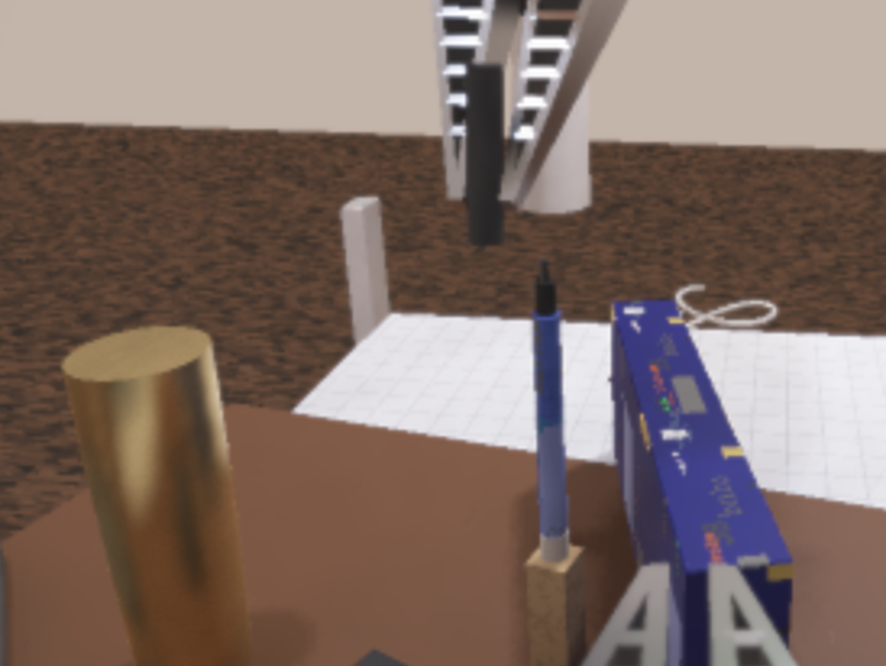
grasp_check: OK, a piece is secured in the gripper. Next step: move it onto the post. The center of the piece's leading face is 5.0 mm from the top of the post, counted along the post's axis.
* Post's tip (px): x=543, y=259
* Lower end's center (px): x=485, y=242
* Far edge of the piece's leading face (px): x=485, y=237
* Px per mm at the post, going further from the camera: 1.2
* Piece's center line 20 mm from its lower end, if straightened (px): x=481, y=169
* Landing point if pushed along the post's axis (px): x=486, y=259

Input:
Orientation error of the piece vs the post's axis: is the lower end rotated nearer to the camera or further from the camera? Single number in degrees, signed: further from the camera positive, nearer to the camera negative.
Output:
-3

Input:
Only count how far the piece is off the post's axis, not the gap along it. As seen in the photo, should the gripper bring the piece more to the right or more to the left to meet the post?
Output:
It should bring it more to the right.

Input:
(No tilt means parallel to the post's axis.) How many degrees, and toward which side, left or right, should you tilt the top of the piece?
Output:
3 degrees, left

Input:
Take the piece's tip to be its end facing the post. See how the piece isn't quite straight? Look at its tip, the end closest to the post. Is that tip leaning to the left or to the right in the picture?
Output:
Left
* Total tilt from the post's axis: 4 degrees
